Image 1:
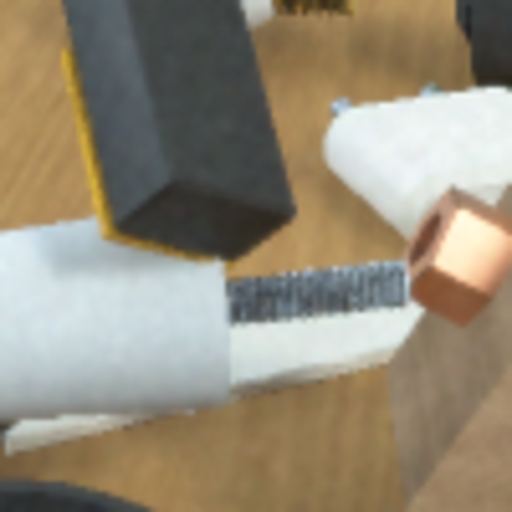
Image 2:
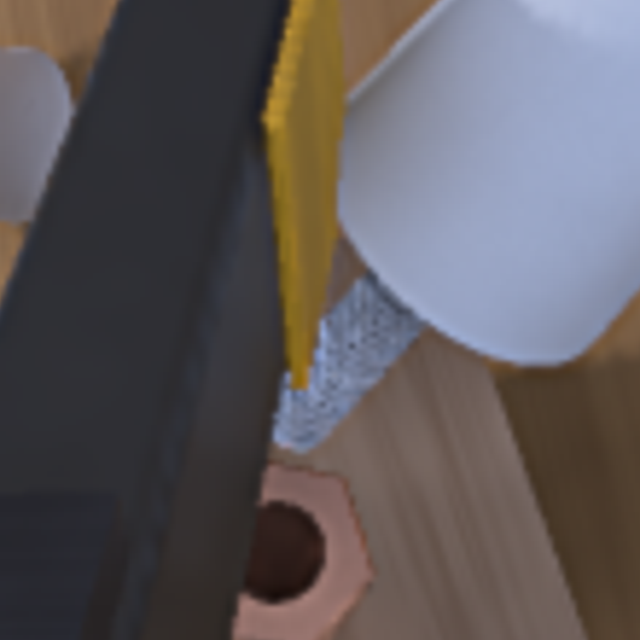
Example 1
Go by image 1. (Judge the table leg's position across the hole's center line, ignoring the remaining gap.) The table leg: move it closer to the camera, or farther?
Farther
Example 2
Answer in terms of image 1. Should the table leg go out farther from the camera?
Yes
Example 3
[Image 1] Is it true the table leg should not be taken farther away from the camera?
No
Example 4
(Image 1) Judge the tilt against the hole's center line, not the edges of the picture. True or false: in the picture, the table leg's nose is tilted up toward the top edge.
True
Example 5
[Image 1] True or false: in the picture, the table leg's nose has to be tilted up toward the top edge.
False
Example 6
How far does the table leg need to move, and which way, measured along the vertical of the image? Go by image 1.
5.8 mm toward the top
